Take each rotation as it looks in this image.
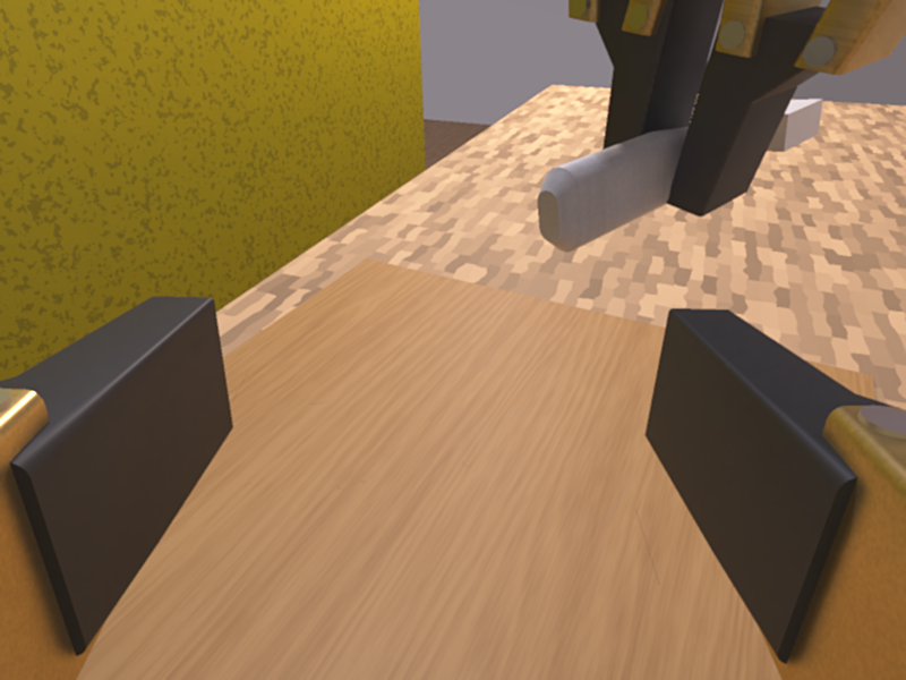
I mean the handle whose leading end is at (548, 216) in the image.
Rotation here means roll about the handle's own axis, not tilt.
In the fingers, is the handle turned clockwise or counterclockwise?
Counterclockwise
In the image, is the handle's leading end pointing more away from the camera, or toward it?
Toward
